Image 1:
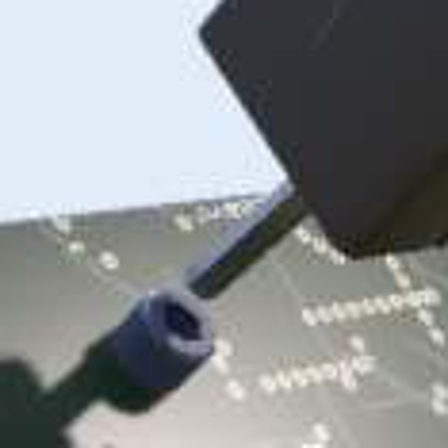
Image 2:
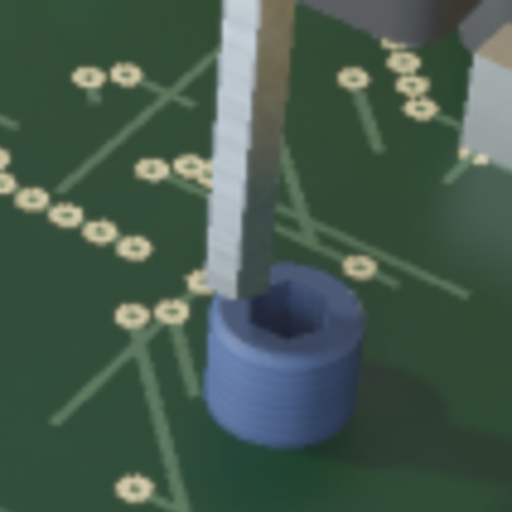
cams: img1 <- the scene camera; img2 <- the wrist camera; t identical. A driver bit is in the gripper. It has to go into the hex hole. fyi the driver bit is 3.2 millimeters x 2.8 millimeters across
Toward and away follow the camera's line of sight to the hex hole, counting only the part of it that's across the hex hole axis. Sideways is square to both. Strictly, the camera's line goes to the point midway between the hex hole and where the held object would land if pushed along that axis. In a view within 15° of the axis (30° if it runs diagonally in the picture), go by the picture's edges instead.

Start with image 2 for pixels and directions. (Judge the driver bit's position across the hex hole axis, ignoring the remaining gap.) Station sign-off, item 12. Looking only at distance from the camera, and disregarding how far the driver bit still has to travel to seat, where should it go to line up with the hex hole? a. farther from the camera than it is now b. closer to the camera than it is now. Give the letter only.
a
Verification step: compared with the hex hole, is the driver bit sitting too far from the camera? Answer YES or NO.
NO
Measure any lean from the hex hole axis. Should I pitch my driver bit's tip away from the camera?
Yes.
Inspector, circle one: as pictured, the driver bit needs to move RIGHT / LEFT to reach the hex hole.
Right
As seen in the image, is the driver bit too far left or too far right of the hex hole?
Too far left
